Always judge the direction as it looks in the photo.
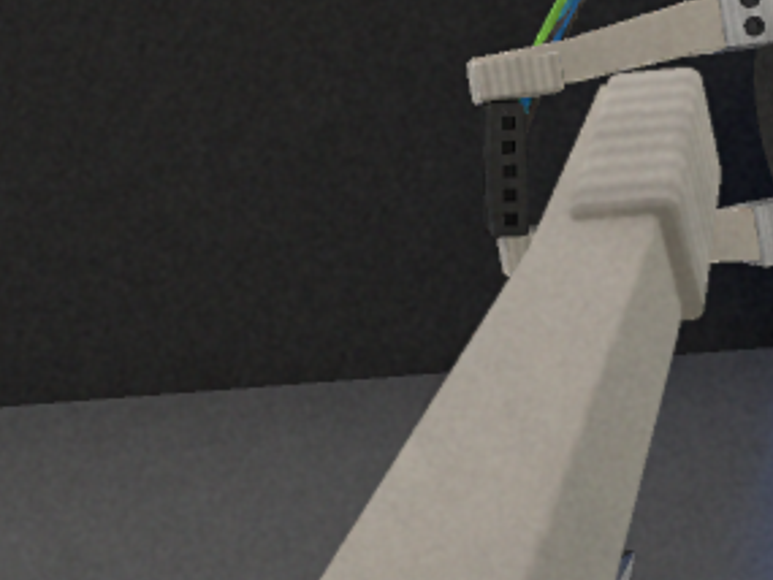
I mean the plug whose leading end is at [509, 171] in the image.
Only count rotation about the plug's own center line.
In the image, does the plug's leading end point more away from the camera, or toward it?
toward
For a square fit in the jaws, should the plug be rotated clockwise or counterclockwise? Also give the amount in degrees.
8 deg counterclockwise
